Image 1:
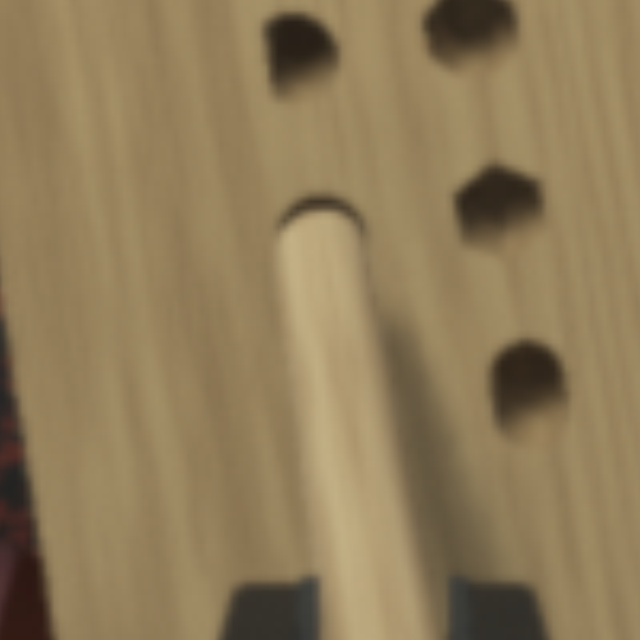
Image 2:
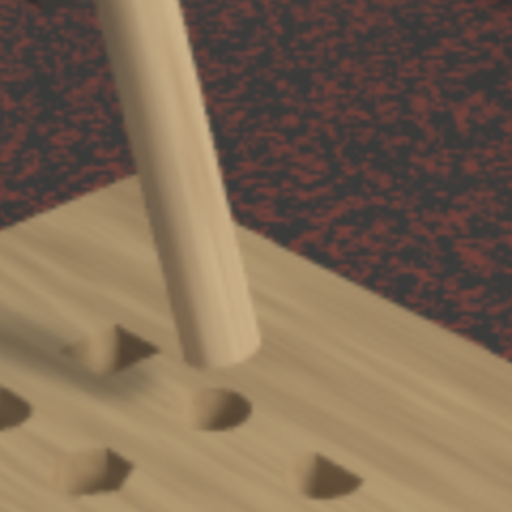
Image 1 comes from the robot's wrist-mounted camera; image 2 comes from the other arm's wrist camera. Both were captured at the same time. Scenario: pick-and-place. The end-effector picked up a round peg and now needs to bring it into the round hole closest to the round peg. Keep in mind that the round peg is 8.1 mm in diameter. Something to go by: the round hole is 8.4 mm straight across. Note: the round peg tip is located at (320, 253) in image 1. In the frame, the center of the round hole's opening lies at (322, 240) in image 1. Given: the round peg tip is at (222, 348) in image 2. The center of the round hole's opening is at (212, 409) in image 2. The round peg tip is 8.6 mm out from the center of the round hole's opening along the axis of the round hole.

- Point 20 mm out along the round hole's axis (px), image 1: (315, 344)
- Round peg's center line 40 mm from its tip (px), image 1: (374, 580)
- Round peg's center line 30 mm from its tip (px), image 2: (156, 84)
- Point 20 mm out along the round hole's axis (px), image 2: (205, 241)
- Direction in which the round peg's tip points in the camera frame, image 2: [0.22, 0.93, 0.28]
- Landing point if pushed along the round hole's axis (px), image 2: (224, 421)
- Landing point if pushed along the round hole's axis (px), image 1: (322, 212)
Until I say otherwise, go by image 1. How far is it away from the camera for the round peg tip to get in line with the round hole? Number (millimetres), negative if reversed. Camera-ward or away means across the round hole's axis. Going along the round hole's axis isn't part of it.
3
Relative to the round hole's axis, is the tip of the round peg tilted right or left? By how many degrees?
Left, 8°
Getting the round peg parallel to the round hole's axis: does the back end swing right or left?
Left
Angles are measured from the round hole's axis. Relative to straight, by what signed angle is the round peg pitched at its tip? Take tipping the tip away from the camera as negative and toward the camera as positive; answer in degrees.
+8°
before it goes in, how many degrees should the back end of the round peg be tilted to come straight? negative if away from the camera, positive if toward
+8°
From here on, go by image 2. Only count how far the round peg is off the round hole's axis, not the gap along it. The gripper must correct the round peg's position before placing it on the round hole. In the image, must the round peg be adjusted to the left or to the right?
To the left
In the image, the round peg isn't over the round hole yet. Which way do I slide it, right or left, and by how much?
Left, 1 mm
